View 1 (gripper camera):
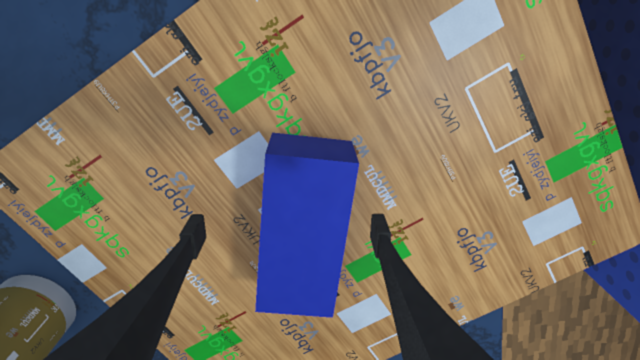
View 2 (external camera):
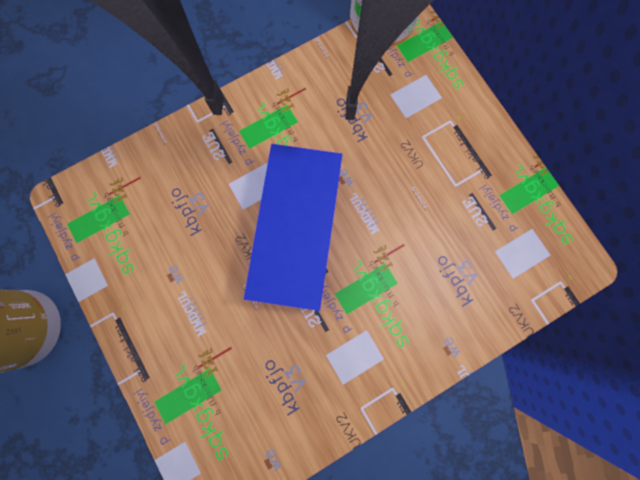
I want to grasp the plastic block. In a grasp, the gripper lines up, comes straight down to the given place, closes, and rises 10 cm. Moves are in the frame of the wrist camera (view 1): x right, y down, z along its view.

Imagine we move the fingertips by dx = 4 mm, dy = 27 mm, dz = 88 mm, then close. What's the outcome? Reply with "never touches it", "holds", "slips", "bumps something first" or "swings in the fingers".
never touches it

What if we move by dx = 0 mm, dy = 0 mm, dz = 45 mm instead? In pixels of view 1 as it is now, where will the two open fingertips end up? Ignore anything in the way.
[229, 216] and [359, 216]

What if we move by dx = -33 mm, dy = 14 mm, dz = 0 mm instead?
[132, 257] and [298, 257]

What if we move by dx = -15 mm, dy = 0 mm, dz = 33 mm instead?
[197, 218] and [335, 218]

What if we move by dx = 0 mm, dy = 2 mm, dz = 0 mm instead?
[204, 231] and [369, 231]

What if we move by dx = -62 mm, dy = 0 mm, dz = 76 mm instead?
[145, 211] and [260, 211]

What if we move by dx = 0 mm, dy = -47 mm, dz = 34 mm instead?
[224, 131] and [362, 131]

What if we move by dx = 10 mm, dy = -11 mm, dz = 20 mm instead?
[237, 199] and [385, 199]

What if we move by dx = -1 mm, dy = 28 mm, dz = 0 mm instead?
[204, 287] and [368, 286]
